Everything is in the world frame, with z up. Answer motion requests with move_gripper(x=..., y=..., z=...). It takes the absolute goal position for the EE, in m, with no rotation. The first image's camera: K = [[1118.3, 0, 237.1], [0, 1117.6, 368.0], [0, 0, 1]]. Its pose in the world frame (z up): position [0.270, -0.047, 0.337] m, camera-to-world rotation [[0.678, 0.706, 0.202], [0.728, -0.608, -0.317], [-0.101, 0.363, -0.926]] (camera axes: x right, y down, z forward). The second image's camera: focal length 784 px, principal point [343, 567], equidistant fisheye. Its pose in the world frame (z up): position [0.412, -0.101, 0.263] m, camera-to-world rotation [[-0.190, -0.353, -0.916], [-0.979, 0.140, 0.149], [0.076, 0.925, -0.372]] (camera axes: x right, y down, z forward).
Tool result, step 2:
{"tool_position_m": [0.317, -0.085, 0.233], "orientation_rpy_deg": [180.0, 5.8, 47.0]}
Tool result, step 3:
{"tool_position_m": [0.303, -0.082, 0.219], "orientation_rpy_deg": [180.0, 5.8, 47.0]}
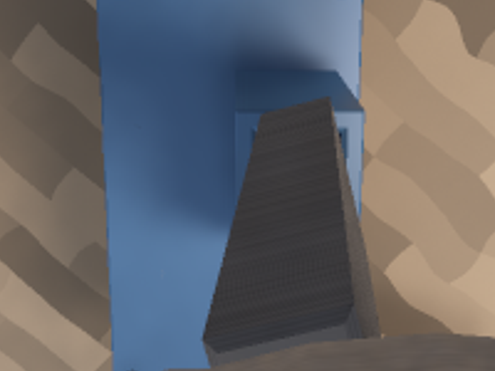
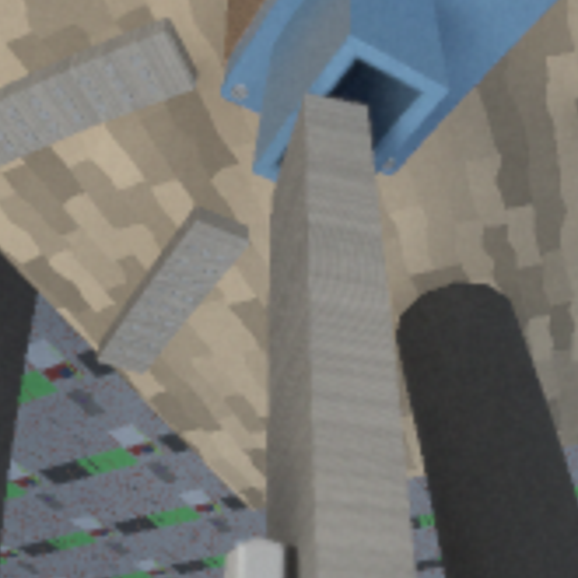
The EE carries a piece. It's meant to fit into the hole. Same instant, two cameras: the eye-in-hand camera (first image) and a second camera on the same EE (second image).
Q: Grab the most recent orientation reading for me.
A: [180.0, 5.8, 47.0]
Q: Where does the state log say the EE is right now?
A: [0.303, -0.082, 0.219]
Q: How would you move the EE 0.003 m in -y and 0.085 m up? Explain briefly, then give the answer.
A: Now at [0.303, -0.082, 0.219]
Move by [0.000, -0.003, 0.085]
x: 0.303 + 0.000 = 0.303
y: -0.082 - 0.003 = -0.085
z: 0.219 + 0.085 = 0.304
=> move_gripper(x=0.303, y=-0.085, z=0.304)
